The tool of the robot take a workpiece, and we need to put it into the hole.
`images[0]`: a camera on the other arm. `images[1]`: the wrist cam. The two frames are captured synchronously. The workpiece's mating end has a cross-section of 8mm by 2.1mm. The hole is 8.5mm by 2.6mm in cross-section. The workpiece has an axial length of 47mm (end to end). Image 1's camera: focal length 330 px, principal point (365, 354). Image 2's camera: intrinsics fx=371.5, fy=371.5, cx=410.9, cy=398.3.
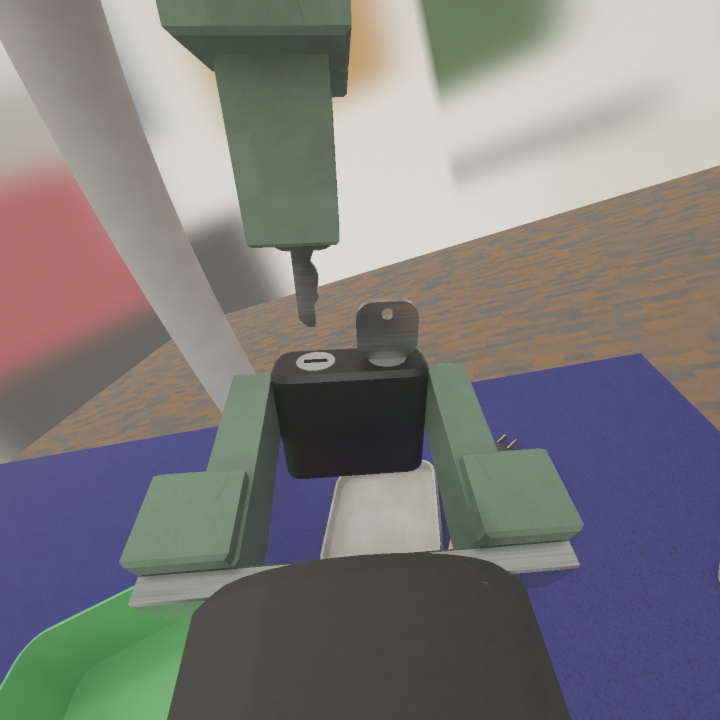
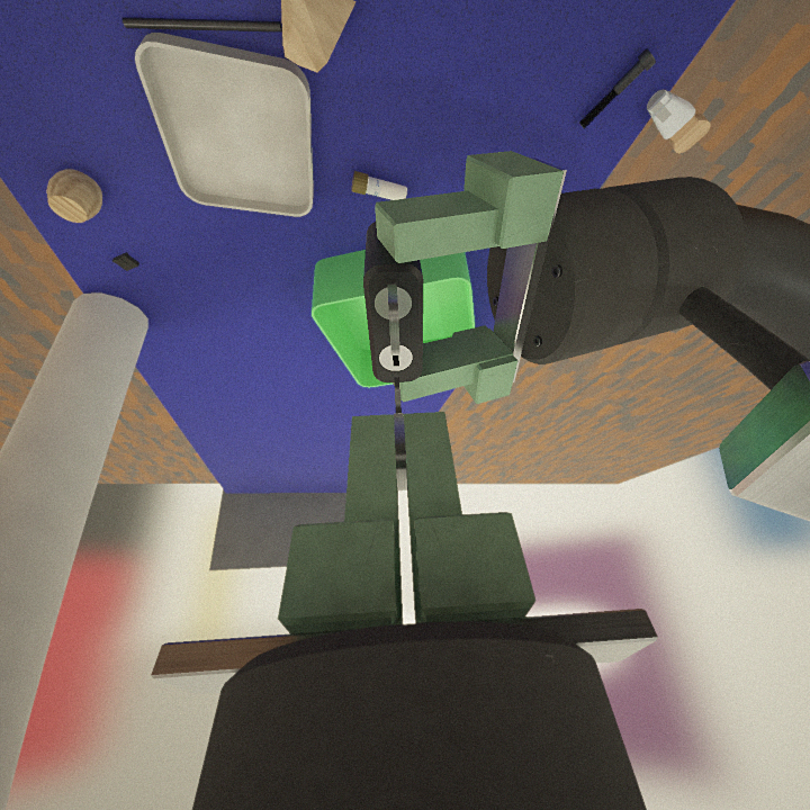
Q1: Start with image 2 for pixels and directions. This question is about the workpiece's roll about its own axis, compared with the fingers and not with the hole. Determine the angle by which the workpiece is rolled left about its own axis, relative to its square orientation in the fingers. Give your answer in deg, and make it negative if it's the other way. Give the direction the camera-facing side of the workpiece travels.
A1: 0

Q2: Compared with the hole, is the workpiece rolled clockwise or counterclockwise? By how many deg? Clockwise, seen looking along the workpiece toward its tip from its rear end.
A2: 0 degrees

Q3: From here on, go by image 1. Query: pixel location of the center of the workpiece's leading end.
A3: (312, 325)

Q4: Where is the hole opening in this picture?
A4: (315, 360)

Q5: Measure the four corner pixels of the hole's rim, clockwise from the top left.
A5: (304, 359), (327, 358), (327, 361), (303, 363)

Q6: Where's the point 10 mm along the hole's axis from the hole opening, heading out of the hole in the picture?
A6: (313, 335)

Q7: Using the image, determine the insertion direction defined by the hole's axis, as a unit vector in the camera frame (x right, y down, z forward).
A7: [0.02, 0.89, 0.46]

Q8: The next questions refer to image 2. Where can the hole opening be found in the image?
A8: (395, 358)

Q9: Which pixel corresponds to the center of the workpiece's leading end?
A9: (396, 379)

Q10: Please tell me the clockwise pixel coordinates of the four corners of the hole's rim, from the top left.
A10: (392, 350), (398, 349), (399, 365), (393, 366)

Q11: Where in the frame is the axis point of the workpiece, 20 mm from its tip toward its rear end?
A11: (398, 416)

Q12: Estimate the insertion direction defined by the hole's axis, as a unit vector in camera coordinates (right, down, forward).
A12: [-0.06, -0.70, 0.71]

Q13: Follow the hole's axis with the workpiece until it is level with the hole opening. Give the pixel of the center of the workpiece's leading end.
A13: (395, 358)

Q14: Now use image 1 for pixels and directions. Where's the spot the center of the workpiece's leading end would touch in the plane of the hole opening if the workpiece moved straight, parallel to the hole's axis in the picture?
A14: (315, 360)
